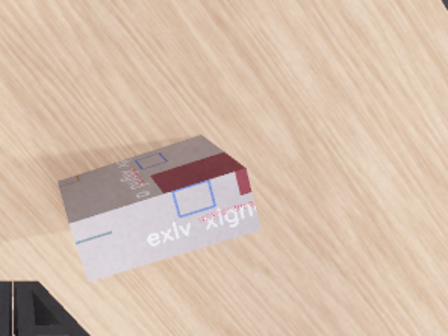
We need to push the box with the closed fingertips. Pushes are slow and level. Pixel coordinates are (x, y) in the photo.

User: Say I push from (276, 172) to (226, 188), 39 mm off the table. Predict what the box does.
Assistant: It slides along with almost no turn.
